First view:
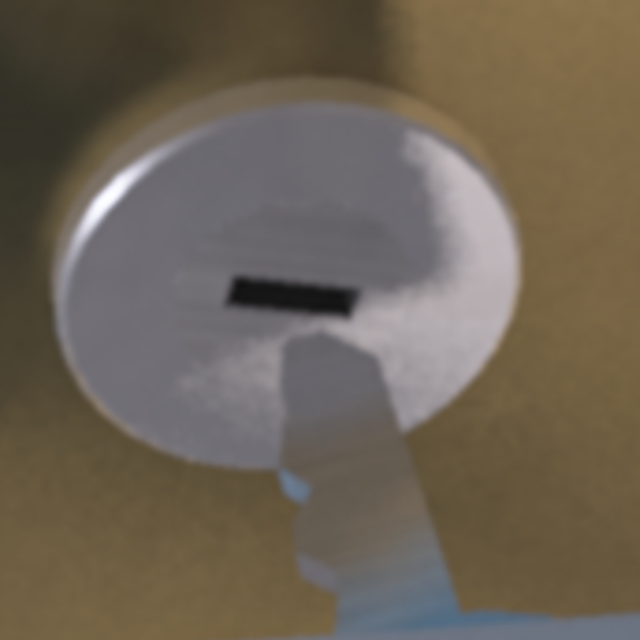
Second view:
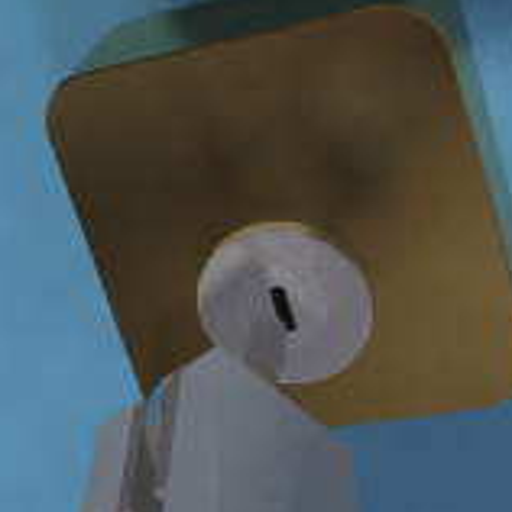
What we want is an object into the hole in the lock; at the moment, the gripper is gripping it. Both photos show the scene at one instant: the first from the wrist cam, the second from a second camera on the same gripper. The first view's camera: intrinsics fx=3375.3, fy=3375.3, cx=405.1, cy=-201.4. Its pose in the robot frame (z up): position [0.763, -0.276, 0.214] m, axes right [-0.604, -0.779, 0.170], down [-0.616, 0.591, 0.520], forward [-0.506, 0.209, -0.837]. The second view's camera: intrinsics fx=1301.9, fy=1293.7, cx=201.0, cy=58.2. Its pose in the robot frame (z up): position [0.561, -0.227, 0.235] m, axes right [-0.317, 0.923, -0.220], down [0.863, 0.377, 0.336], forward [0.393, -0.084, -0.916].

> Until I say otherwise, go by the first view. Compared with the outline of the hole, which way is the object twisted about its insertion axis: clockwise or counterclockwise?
It's twisted counterclockwise.
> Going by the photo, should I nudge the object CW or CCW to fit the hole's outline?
Nudge it 25.5° CW.
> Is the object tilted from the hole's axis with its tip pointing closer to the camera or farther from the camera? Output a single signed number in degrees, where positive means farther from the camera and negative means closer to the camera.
-1.2
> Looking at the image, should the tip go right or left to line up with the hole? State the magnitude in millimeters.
Left, 0.1 mm
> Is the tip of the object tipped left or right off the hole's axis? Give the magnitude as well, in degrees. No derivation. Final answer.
Left, 2.6°
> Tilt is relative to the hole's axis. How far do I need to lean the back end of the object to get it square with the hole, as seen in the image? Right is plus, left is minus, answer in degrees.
-2.6°
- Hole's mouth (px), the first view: (292, 296)
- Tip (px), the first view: (306, 347)
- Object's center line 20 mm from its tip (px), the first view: (387, 627)
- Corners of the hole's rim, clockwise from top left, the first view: (232, 273), (362, 287), (351, 319), (222, 305)
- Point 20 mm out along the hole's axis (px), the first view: (352, 563)
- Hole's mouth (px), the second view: (282, 309)
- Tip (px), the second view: (277, 324)
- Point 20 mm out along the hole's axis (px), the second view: (257, 389)
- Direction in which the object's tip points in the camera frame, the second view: [0.23, -0.29, 0.93]
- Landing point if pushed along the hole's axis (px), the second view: (282, 308)
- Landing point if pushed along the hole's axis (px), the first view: (294, 295)
